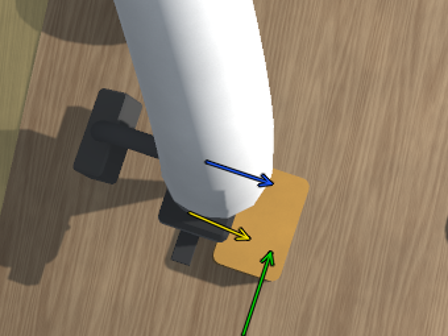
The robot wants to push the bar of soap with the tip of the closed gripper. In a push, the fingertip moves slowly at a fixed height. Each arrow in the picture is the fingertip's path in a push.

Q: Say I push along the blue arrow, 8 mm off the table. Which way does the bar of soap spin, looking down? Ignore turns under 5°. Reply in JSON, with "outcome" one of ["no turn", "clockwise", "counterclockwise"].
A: {"outcome": "clockwise"}
